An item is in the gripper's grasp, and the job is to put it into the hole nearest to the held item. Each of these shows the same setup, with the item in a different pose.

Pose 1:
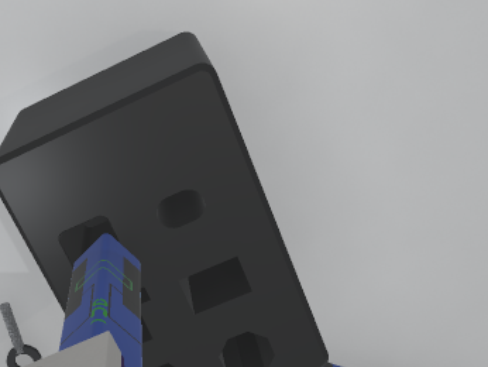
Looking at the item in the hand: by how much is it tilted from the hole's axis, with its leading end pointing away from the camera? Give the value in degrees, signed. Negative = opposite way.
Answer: 1
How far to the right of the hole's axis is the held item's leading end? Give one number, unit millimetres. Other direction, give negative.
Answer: 4.3
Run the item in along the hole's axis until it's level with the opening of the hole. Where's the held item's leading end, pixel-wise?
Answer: [107, 259]

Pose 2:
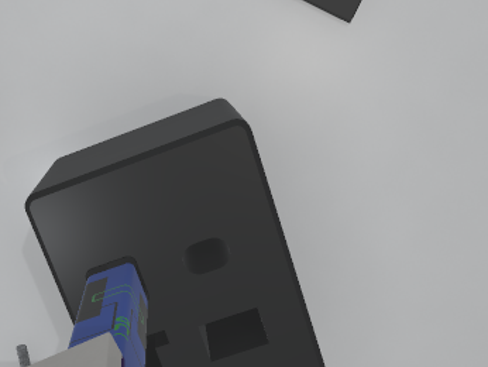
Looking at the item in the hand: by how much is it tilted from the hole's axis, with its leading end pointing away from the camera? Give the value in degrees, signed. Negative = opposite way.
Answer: 0
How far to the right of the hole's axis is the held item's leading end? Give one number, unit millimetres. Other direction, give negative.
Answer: 0.2
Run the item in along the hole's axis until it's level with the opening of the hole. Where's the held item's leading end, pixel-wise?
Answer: [118, 286]
